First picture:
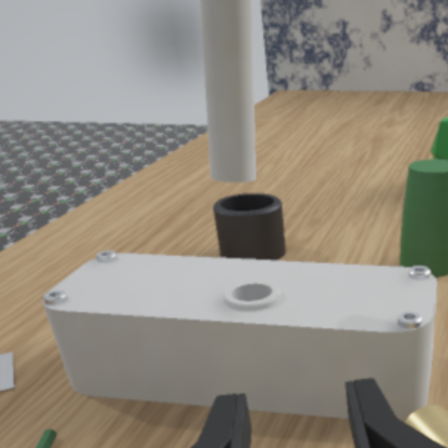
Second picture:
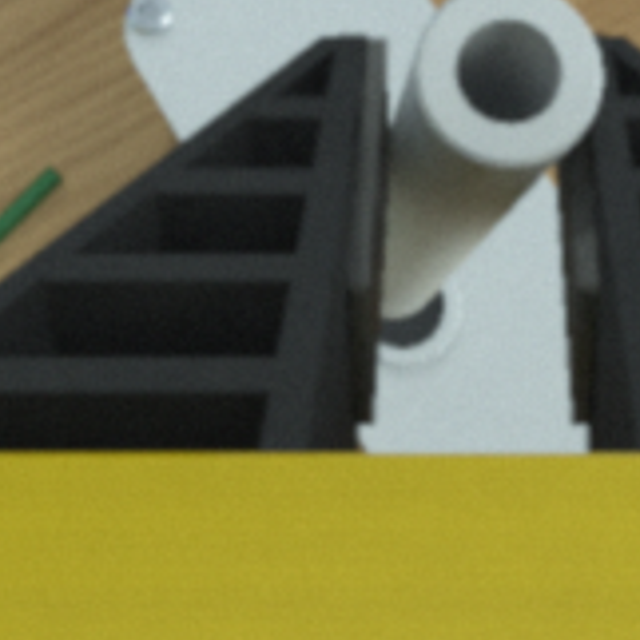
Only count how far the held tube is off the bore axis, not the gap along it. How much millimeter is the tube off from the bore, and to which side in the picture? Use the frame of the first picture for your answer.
1.0 mm to the left
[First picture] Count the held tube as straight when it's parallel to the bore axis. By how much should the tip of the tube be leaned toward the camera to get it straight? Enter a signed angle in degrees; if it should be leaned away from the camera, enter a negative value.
-4°
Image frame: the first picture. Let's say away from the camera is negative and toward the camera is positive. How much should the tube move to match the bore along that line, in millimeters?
+1.3 mm
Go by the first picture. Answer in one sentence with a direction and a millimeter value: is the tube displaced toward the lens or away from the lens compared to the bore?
It is displaced 1.3 mm away from the lens.
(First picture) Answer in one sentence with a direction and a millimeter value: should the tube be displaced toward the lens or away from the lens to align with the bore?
It should be displaced 1.3 mm toward the lens.
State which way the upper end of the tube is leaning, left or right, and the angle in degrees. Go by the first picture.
Right, 5 degrees
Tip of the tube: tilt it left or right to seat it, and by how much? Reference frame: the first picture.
Right by 5°
